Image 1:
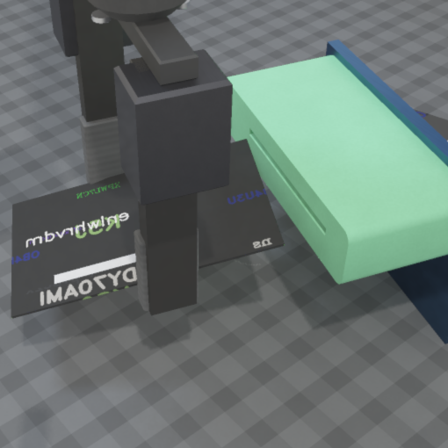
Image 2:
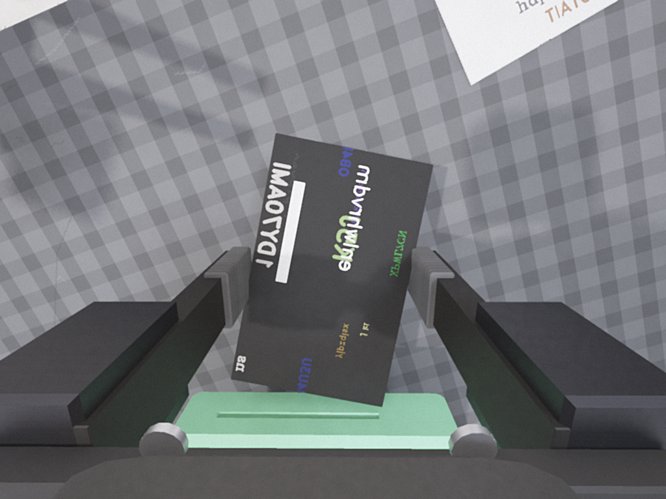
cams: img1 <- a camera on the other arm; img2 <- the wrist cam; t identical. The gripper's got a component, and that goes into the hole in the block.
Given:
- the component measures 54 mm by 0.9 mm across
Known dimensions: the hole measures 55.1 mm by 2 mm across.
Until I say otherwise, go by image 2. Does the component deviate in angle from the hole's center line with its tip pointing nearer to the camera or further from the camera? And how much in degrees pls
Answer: 11 degrees nearer
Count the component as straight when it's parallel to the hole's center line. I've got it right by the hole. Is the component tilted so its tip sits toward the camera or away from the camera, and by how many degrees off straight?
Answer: Tip toward the camera, 11°
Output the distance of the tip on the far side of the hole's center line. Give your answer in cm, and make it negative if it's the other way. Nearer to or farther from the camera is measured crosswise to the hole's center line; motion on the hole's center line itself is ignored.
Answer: 0.43
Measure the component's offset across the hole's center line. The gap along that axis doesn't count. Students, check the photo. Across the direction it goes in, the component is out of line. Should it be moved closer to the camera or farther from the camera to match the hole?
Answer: Closer
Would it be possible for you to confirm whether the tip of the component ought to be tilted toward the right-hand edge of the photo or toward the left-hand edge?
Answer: It ought to be tilted toward the right-hand edge.
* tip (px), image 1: (264, 187)
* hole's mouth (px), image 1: (284, 177)
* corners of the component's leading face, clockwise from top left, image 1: (247, 140), (283, 240), (283, 242), (248, 142)
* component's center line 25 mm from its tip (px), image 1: (189, 208)
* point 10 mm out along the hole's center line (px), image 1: (255, 184)
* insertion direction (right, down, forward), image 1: [0.95, -0.24, 0.20]
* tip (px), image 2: (306, 393)
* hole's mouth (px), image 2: (297, 415)
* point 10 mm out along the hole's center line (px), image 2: (297, 390)
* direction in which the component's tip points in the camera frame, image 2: [-0.19, 0.98, 0.06]
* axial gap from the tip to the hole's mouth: 0.54 cm
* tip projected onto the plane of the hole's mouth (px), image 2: (307, 405)
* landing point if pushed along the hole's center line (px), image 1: (279, 184)
